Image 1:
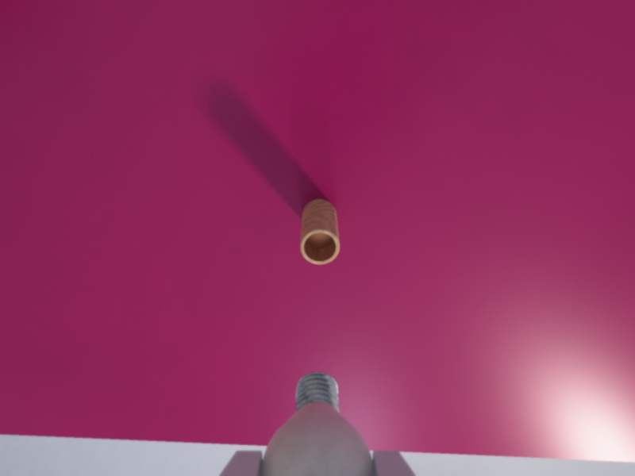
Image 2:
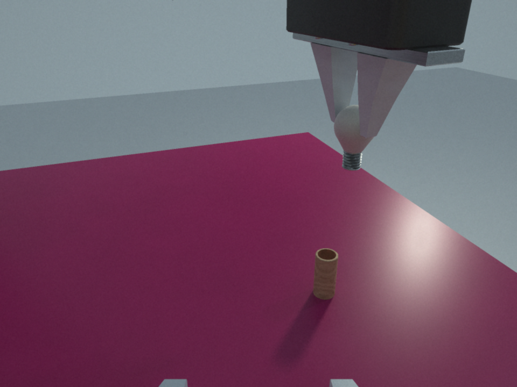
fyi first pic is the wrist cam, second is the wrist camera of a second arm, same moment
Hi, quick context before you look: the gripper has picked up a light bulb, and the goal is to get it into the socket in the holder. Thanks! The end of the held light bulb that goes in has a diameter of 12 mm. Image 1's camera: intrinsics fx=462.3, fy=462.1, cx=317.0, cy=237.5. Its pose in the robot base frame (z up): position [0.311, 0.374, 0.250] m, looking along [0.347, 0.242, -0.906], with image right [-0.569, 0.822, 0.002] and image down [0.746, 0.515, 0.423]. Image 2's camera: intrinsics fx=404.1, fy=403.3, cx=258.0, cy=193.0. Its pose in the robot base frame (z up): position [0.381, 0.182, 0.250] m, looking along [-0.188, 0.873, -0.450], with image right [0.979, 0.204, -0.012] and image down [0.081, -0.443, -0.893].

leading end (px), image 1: (316, 386)
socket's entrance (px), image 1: (319, 247)
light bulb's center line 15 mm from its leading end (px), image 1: (317, 428)
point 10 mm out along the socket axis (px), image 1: (320, 258)
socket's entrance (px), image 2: (326, 254)
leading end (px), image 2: (351, 167)
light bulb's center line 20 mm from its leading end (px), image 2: (354, 137)
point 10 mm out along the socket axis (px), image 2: (327, 242)
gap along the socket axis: 65 mm
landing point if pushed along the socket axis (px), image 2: (342, 251)
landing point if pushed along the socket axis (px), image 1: (316, 274)
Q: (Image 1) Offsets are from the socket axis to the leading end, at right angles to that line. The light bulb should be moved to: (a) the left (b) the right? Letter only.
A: b
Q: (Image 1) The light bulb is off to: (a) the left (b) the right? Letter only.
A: a
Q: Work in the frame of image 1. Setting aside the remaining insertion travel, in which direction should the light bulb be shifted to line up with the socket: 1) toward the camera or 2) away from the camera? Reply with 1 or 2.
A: 1
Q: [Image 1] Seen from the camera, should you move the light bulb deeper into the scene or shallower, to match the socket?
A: Shallower
